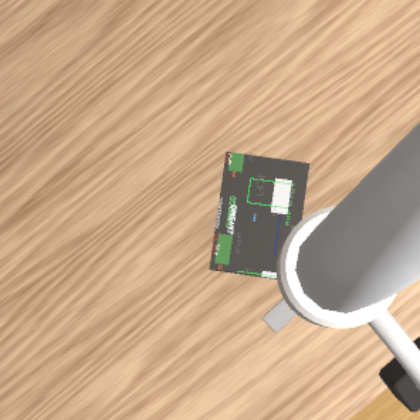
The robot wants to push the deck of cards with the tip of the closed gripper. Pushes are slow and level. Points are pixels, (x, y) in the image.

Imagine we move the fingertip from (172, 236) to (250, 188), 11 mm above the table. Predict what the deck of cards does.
It slides, and turns clockwise by about 30° (seen from above).
